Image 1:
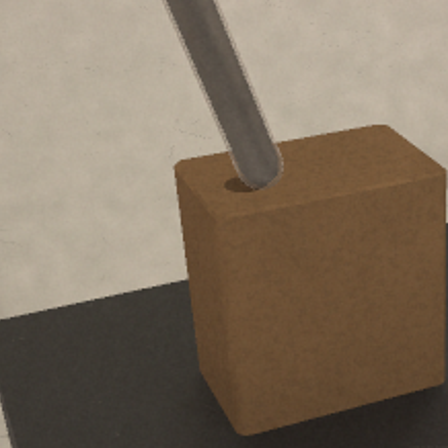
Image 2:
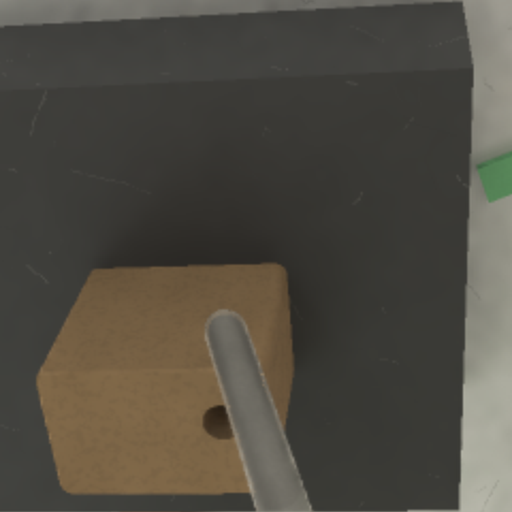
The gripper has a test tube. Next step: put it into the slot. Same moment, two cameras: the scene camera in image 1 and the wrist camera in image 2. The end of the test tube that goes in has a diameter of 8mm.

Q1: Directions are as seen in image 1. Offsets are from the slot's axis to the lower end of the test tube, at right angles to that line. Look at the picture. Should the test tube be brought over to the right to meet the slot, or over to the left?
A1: left
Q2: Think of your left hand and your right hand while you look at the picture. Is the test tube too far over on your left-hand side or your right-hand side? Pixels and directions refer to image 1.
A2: It's too far over on the right-hand side.
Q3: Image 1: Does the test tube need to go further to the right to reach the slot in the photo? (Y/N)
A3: N
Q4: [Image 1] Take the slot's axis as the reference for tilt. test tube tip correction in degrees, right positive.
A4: -17
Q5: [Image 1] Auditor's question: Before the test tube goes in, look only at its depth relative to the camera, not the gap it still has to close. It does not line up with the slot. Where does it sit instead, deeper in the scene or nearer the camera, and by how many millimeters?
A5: Nearer the camera, 30.6 mm
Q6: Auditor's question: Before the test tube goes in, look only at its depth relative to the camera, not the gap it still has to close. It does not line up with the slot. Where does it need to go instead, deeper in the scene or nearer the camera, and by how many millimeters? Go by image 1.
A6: Deeper in the scene, 30.6 mm
